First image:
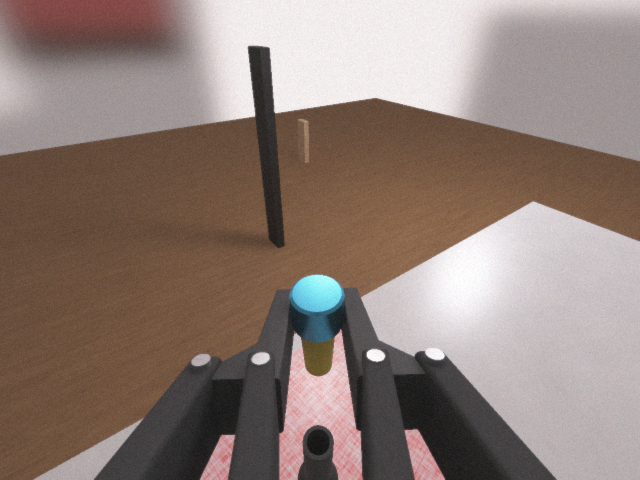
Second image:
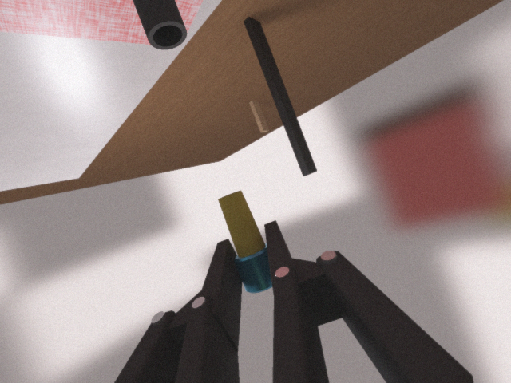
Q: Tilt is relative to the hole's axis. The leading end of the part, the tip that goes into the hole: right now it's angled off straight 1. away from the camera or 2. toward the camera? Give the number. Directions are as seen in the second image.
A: 1
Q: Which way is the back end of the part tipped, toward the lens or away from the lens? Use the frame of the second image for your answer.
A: Toward the lens
